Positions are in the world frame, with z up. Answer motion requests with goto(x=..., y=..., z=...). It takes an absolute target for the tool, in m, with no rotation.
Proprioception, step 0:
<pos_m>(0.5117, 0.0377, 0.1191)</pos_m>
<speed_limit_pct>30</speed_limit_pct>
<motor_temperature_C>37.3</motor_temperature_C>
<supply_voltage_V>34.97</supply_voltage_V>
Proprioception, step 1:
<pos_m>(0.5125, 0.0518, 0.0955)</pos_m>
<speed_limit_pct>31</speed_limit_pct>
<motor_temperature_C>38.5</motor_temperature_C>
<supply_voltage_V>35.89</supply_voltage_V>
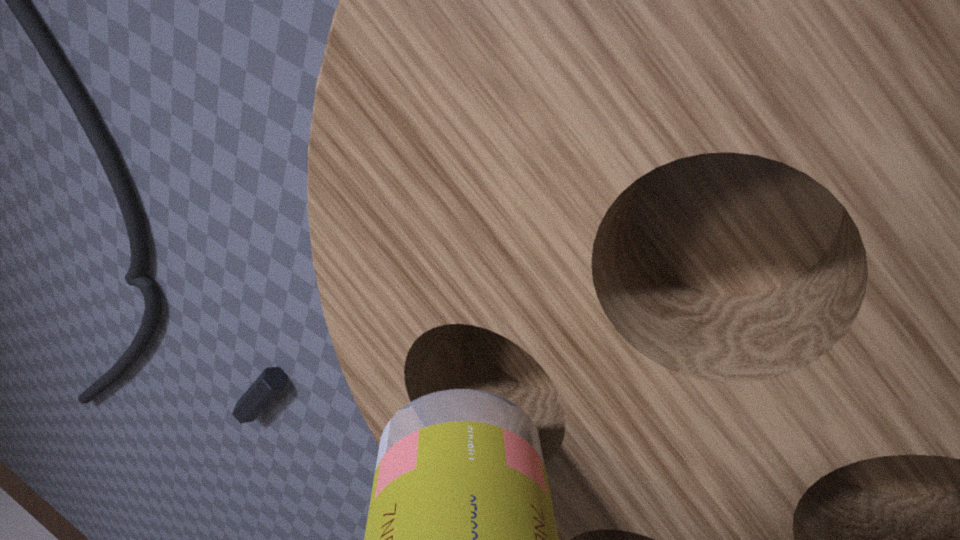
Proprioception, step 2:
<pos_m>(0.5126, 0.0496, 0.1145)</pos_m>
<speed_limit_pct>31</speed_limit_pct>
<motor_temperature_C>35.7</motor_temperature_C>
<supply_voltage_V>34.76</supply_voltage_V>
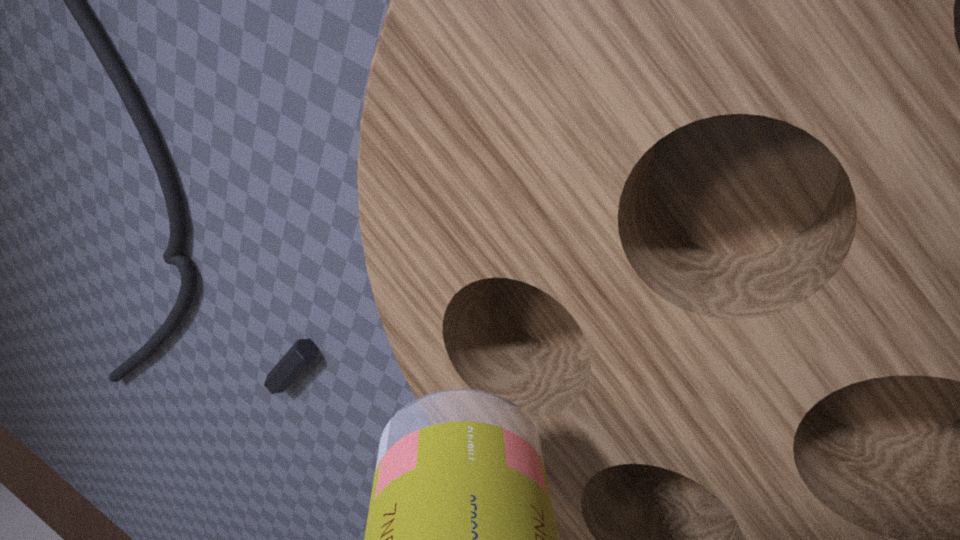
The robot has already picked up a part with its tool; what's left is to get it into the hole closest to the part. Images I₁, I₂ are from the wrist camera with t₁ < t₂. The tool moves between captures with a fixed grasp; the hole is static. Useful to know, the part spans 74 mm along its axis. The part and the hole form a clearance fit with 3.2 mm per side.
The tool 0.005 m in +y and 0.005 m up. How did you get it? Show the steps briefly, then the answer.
Now at (0.5126, 0.0496, 0.1145)
Move by (0.0000, 0.0050, 0.0050)
x: 0.5126 + 0.0000 = 0.5126
y: 0.0496 + 0.0050 = 0.0546
z: 0.1145 + 0.0050 = 0.1195
=> goto(x=0.5126, y=0.0546, z=0.1195)
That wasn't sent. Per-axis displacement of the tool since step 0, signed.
(0.0009, 0.0119, -0.0046)
